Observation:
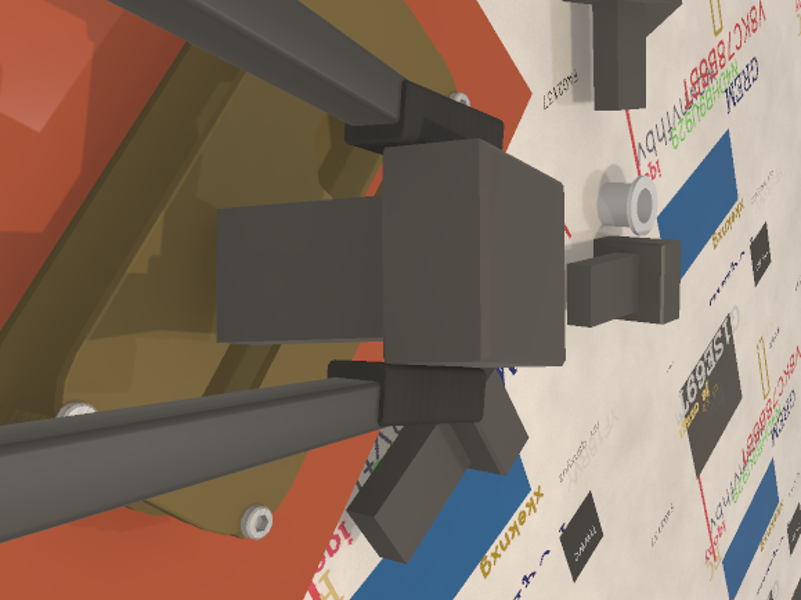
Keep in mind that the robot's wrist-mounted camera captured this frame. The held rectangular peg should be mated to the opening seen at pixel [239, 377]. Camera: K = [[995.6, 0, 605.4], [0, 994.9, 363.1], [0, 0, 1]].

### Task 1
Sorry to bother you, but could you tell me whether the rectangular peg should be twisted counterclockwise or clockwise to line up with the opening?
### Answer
Clockwise
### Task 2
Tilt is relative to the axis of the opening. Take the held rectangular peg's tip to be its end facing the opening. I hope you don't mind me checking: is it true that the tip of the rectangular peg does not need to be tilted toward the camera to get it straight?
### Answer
Yes
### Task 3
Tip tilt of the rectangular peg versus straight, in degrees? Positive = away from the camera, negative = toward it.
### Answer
-9°
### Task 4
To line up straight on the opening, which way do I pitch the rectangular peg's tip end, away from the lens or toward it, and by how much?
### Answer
Away from the lens, 9°
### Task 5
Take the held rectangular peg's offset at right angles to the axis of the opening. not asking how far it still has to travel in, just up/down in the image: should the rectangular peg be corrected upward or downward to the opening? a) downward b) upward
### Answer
a
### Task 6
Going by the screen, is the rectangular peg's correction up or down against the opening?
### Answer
The correction is down on the screen.
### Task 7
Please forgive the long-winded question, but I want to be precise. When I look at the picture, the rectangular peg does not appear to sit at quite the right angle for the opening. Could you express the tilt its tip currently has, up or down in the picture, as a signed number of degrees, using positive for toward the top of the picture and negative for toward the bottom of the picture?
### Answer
-9°
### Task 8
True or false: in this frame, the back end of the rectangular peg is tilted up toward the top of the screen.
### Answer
True
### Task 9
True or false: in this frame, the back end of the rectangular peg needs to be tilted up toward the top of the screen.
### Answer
False
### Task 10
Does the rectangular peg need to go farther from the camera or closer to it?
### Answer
Farther from the camera, by 9.2 mm.
